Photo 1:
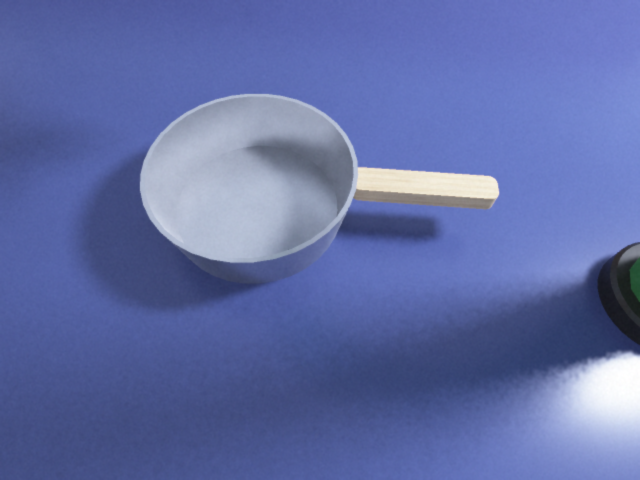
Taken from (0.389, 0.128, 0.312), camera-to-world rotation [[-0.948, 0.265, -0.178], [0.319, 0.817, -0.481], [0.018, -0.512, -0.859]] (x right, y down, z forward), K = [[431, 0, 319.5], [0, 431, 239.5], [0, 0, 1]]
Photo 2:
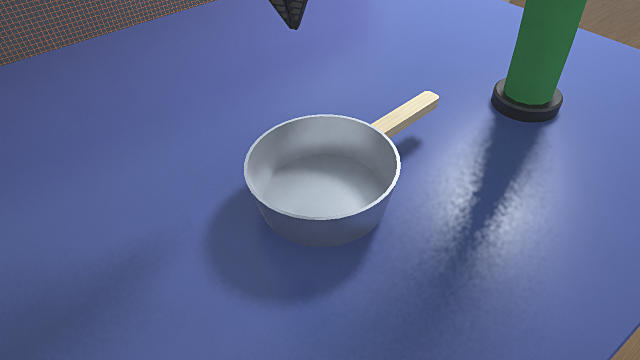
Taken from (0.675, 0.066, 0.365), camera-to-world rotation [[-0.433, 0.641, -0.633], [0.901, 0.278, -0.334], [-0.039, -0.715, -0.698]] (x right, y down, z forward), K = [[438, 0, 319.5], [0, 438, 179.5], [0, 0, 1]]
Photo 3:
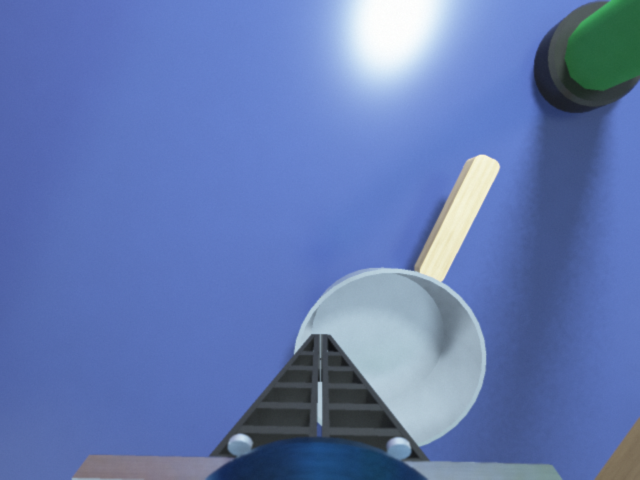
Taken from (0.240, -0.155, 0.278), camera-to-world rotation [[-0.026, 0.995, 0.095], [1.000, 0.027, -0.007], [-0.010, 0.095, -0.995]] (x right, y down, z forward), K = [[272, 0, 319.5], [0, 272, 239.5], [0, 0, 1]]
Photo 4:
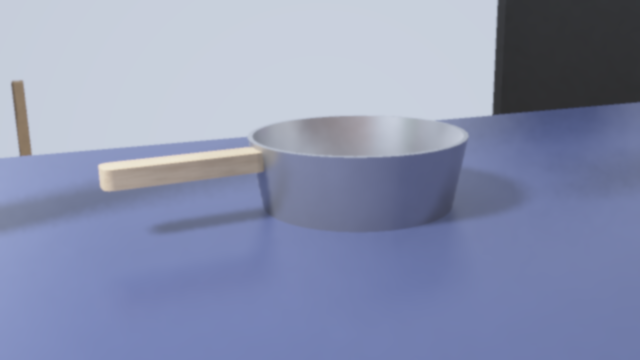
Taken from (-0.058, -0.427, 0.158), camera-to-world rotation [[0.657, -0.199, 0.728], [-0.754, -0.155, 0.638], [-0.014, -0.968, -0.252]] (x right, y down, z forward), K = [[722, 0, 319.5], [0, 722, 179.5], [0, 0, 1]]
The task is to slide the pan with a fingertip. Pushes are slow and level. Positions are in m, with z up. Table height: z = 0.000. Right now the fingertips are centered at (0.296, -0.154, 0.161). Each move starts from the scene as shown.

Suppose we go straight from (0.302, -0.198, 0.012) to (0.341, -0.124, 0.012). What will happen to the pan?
It slides along with almost no turn.

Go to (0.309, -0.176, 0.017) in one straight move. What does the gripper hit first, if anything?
The pan

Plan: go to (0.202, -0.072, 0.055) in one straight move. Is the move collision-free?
Yes.

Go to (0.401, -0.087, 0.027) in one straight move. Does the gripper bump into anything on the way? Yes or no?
No

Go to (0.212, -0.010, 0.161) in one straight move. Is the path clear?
Yes.
